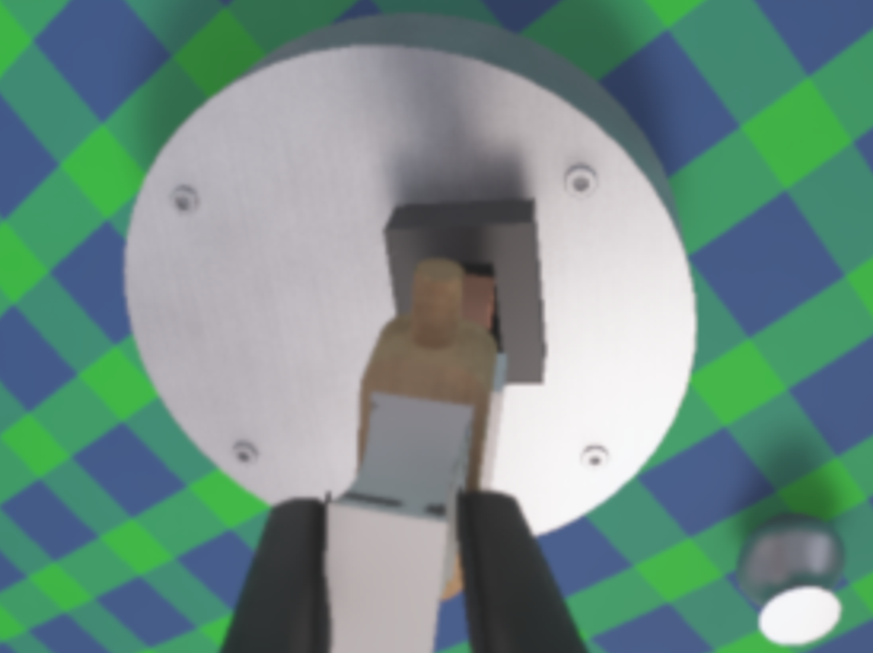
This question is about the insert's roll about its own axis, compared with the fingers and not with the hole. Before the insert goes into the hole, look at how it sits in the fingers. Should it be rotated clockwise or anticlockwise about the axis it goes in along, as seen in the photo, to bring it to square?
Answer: It should be rotated anticlockwise.
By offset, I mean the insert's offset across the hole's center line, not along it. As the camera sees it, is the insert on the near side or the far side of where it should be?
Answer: the near side
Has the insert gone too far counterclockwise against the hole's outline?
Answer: No
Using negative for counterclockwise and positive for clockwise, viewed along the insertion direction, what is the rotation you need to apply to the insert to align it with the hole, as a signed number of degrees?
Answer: -11°
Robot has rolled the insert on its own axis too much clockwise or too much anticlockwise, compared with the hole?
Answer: clockwise
